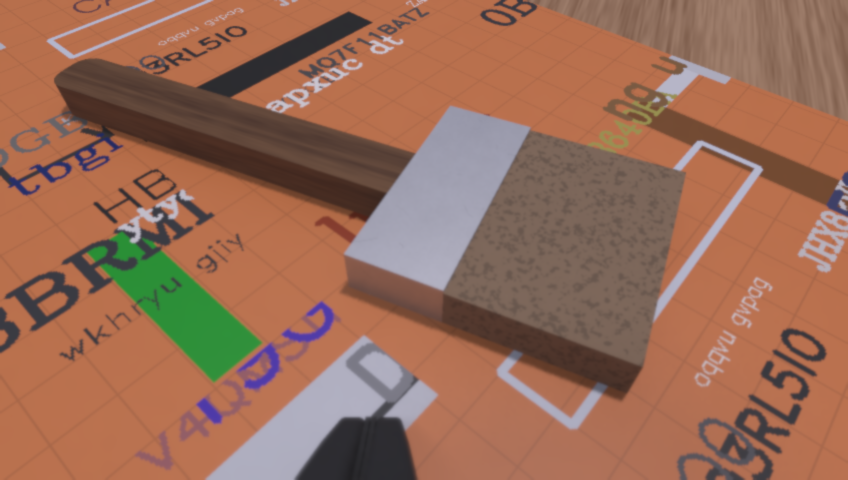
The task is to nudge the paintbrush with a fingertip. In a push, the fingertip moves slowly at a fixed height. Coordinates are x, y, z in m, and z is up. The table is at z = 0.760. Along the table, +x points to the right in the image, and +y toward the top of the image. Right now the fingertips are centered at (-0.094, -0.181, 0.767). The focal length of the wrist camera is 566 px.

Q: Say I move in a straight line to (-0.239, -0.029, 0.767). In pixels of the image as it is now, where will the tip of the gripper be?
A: (12, 35)

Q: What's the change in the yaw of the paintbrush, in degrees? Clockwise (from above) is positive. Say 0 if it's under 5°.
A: 0

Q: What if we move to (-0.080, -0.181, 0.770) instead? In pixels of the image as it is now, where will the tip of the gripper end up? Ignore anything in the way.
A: (442, 422)

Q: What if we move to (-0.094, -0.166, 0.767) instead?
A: (375, 359)

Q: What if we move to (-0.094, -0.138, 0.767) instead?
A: (381, 261)

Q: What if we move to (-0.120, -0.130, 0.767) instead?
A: (283, 235)
